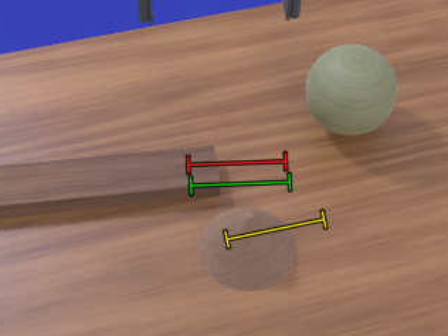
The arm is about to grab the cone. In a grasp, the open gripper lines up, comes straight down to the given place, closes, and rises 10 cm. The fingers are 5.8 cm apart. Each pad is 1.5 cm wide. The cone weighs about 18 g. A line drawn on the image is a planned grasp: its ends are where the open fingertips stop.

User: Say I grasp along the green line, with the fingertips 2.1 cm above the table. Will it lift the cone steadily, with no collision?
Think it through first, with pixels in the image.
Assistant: Open fingertips: [191, 185] and [289, 182]
Way in: clear.
Between the pads: nothing. They close 1.2 cm to the side of it.
Answer: No.
